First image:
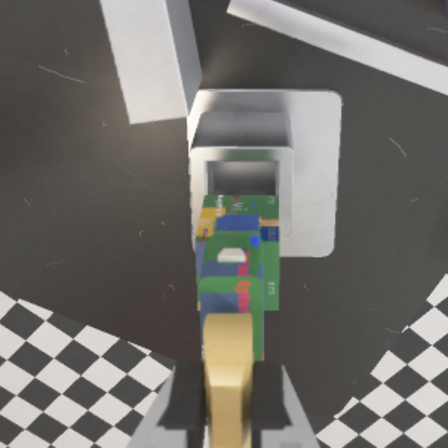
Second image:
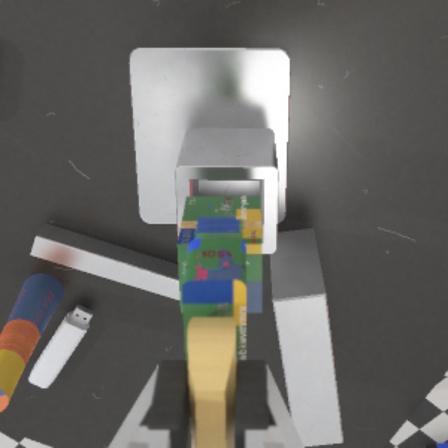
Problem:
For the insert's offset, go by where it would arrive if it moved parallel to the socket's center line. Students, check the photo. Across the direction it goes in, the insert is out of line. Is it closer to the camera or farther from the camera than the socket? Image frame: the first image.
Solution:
Farther

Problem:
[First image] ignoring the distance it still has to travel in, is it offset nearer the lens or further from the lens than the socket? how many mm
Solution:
further from the lens, 3.3 mm

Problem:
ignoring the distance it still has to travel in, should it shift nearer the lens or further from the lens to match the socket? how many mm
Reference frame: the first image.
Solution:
nearer the lens, 3.3 mm

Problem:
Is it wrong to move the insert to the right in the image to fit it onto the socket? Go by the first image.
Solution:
Yes
